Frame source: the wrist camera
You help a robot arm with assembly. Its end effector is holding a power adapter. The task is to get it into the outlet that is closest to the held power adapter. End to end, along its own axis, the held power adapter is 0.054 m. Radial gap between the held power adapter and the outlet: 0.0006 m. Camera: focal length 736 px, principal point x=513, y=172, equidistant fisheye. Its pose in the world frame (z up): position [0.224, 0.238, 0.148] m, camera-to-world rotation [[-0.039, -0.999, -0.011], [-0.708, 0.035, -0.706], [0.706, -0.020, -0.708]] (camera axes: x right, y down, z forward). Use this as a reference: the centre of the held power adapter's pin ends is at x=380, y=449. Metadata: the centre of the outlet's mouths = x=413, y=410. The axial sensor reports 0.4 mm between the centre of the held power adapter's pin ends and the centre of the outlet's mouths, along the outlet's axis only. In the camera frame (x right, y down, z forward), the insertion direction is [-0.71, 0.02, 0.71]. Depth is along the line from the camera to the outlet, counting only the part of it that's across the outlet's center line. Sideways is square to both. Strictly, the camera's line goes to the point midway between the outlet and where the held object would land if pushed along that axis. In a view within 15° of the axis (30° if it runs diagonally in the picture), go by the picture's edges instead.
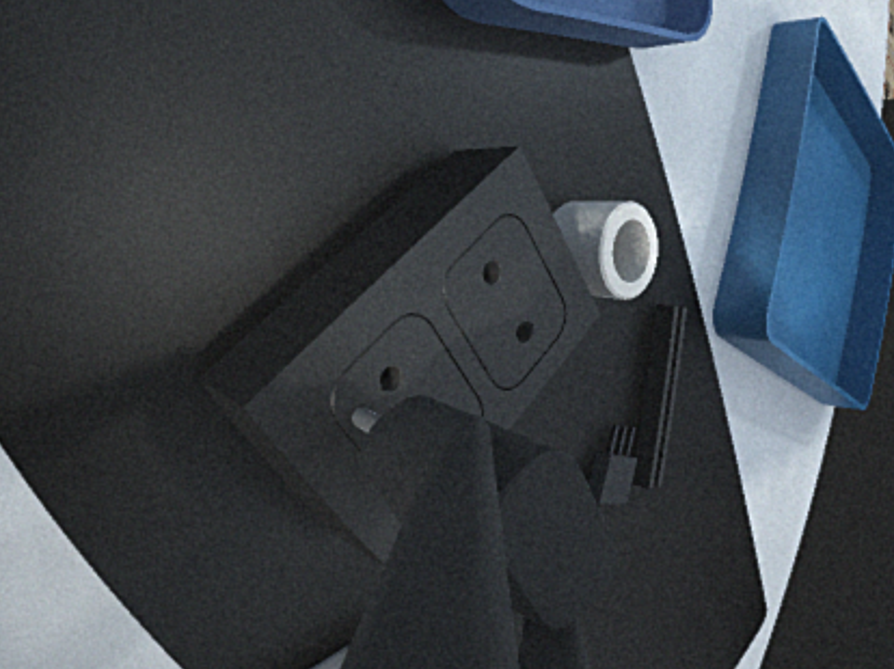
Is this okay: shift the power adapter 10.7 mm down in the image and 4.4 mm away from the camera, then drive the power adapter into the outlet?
Not yet. That move goes the wrong way. Swing the power adapter's back end 3.3 degrees up in the image and 2.9 degrees away from the camera, pivoting on its leading end. Turn it 6.0 degrees counterclockwise, as seen from its back end. Shift the power adapter 10.7 mm up in the image and 4.4 mm away from the camera. Then slide it straight in.
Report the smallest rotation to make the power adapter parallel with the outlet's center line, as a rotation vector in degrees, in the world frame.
[4, 1, 0]
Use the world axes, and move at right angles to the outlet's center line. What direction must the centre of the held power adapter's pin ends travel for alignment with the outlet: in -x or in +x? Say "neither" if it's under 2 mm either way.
+x
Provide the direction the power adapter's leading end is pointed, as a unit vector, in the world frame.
[0.02, -0.07, -1.00]
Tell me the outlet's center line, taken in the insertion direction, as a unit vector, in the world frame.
[0.00, 0.00, -1.00]
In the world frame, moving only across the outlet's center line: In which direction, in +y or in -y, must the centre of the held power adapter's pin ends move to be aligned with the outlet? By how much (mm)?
9.5 mm -y
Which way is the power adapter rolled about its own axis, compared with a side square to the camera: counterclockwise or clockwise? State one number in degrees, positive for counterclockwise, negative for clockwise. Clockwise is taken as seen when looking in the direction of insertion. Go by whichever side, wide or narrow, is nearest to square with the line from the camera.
-23.2
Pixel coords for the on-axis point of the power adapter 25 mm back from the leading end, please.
x=450, y=489
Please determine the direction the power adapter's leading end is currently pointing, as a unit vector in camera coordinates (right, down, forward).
[-0.65, 0.00, 0.76]
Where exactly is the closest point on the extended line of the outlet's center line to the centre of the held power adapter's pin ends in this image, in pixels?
x=414, y=410
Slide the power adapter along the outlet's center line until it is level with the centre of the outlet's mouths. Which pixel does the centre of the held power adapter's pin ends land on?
x=379, y=449
